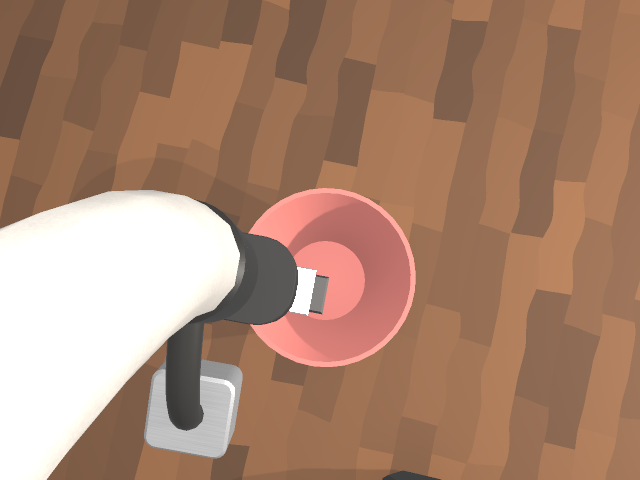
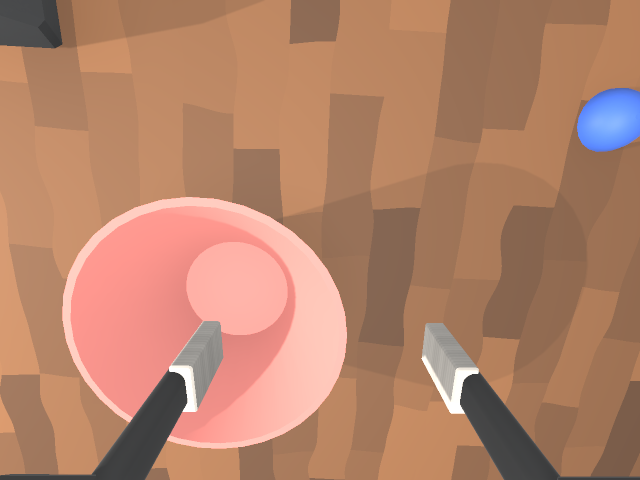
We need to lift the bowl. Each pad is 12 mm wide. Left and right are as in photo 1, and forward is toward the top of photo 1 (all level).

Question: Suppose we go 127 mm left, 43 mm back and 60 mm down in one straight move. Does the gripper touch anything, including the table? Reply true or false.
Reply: false
